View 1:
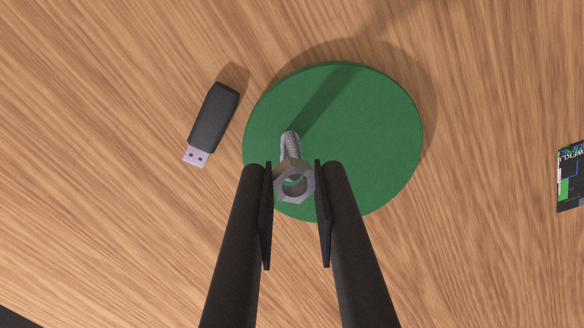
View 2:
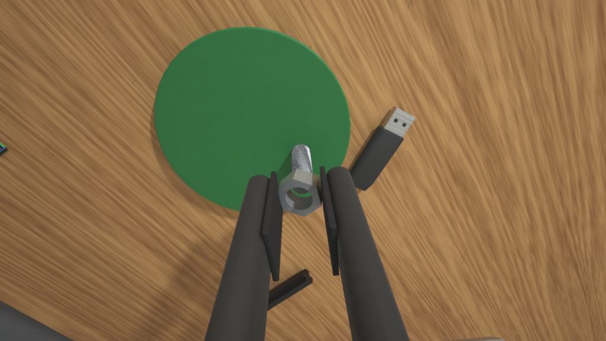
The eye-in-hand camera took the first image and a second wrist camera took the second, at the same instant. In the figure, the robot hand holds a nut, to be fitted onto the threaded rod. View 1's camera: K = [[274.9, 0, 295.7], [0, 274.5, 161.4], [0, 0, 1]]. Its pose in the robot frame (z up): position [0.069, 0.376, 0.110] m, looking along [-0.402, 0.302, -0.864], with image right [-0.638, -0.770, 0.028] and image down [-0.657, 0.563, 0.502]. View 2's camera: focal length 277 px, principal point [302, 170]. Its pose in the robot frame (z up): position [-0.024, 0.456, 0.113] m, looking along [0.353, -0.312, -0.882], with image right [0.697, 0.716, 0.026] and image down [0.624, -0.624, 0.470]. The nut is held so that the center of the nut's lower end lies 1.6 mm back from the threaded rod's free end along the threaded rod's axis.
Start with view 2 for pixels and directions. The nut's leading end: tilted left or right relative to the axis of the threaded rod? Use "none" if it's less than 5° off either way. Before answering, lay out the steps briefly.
Leading end at [302, 186]
10 mm back along its center line: [298, 201]
If it were straight, that would be at [303, 200]
The difference has a component of 4.9 px left
At about 2.58 px/mm, that's 4.9 / 2.58 = 1.9 mm
Its rear end leans asin(1.9 / 10) = 11° that way, so its leading end points right
Answer: Right
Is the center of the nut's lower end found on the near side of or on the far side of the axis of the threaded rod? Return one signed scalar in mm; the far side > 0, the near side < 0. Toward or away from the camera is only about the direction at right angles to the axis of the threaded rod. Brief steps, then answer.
View 2: leading end at [302, 186], threaded rod at [302, 184]
View 1: leading end at [291, 174], threaded rod at [291, 172]
Let g be the gap along the axis, d the offset away from view 2's camera, and s the offset to the right in view 2
s ≈ 0.0 mm
In view 2 it looks 0.7 mm out along the axis: 0.52 g + 0.86 d = 0.7
In view 1 it looks 1.0 mm out along the axis: 0.54 g - 0.84 d - 0.04 s = 1.0
Solving: g = 1.6 mm, d = -0.2 mm
Answer: -0.2
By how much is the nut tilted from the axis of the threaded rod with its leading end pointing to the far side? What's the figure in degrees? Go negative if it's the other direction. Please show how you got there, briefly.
Leading end at [302, 186]
10 mm back along its center line: [298, 201]
If it were straight, that would be at [303, 200]
The difference has a component of 0.9 px to the far side
At about 2.15 px/mm, that's 0.9 / 2.15 = 0.4 mm
Its rear end leans asin(0.4 / 10) = 2° that way, so its leading end points to the near side
Answer: -2
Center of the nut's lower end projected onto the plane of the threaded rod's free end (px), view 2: [302, 184]
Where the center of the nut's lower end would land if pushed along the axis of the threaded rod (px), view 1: [291, 172]
